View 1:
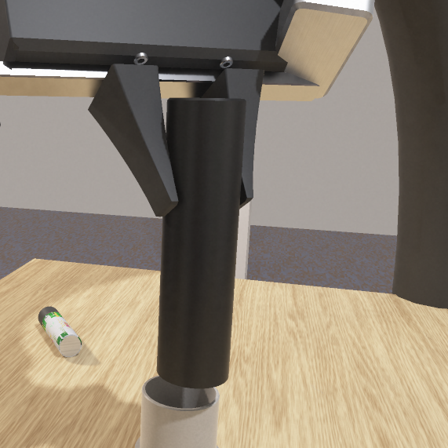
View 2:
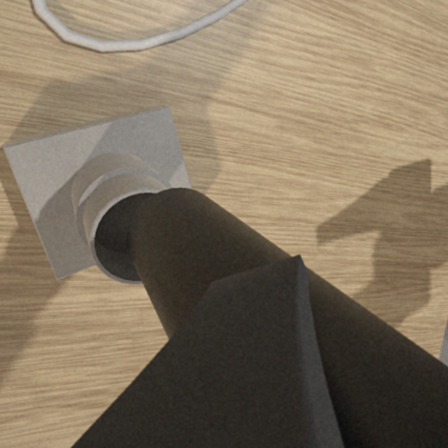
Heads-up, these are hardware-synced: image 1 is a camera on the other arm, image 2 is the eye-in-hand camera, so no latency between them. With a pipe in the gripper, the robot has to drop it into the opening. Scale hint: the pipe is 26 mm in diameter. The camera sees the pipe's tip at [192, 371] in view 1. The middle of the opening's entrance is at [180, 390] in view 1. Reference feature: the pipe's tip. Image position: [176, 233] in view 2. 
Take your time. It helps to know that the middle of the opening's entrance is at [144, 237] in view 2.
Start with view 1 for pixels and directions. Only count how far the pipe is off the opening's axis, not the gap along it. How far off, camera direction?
6.2 mm too close to the camera.
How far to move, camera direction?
6.2 mm away from the camera.
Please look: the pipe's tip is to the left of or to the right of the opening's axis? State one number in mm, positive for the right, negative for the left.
+4.0
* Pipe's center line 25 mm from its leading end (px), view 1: [195, 306]
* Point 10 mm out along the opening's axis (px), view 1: [181, 365]
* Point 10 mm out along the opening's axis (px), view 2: [151, 248]
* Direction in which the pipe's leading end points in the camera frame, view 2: [-0.50, -0.15, 0.85]
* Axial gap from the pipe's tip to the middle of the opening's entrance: 11.0 mm
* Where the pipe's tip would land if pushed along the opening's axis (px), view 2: [167, 222]
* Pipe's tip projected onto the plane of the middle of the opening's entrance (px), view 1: [190, 399]
